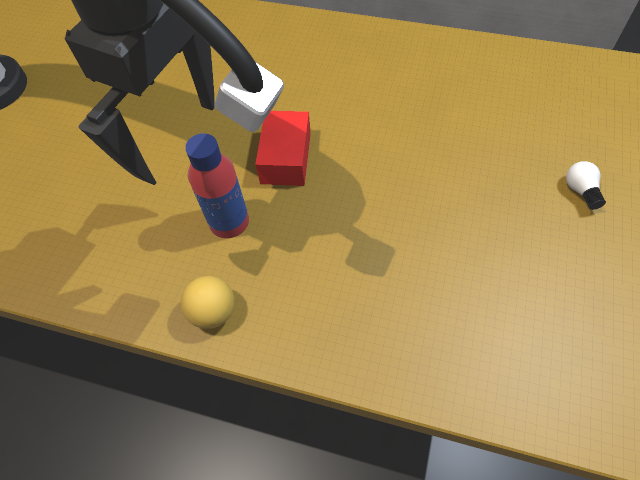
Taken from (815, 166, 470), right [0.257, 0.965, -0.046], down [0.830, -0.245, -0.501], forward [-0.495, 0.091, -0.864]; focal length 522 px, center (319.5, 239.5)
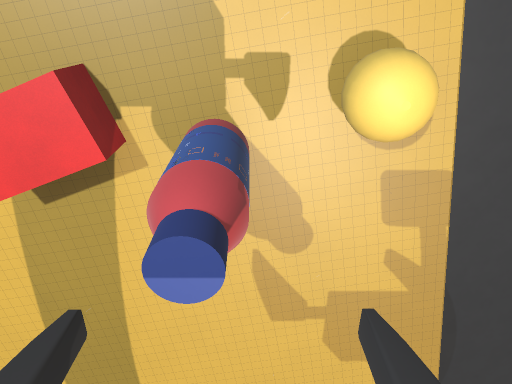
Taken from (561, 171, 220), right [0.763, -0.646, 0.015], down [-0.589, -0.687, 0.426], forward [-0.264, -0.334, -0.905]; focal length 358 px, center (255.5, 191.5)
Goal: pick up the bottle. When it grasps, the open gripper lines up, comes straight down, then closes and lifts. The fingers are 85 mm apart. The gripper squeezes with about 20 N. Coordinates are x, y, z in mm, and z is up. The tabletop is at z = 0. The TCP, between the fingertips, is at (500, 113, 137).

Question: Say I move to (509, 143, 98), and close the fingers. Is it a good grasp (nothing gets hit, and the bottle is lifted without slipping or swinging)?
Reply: No

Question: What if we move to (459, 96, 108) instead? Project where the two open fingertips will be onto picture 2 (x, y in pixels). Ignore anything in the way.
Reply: (82, 341) and (282, 340)
